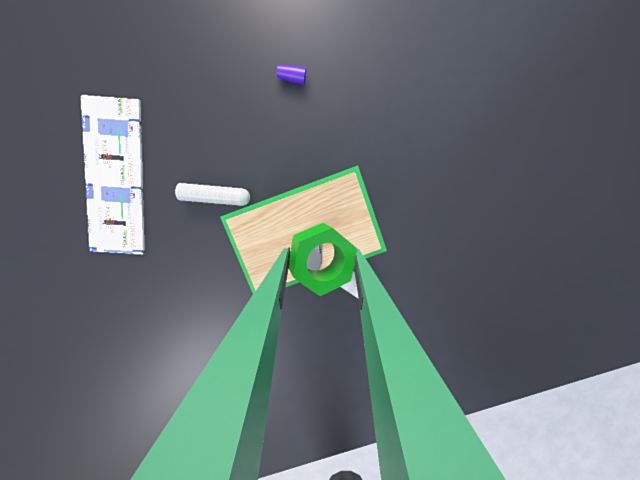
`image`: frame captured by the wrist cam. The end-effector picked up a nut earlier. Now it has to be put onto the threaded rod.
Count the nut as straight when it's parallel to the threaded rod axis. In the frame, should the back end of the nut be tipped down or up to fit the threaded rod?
up

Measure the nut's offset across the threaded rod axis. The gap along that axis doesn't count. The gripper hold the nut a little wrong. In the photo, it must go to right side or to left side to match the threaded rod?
Left side

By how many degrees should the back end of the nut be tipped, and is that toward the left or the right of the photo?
16°, toward the left.

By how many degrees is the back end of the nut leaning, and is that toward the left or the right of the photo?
16°, toward the right.

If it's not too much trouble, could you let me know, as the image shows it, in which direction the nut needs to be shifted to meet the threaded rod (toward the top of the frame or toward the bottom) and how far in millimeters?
Toward the bottom of the frame, 8.3 mm

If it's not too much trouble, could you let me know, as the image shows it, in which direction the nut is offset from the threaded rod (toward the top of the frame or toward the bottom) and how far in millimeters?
Toward the top of the frame, 8.3 mm
